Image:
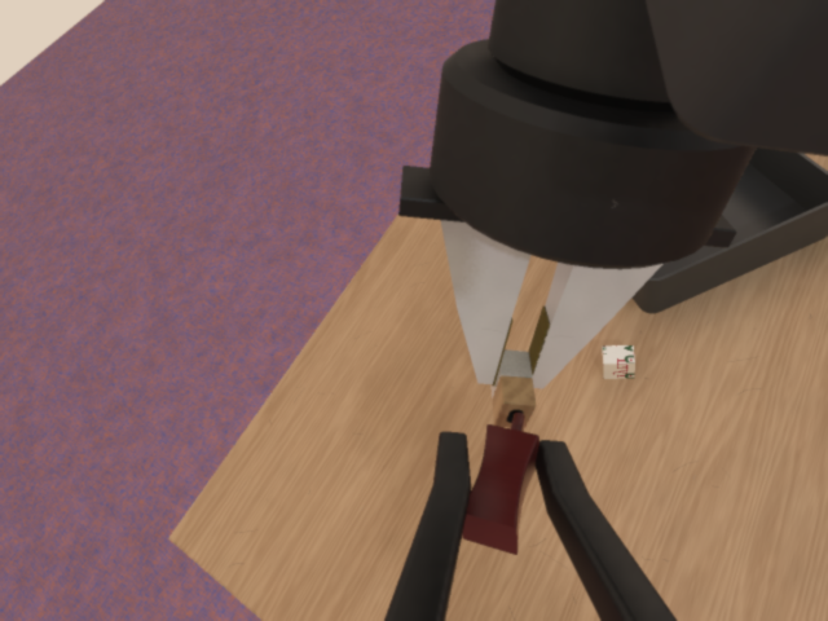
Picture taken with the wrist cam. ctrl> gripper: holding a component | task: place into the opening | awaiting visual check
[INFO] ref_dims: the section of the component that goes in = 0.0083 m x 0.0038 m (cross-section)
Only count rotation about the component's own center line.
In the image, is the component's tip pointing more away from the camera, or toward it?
away

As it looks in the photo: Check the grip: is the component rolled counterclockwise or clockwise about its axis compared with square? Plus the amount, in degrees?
counterclockwise, 13°
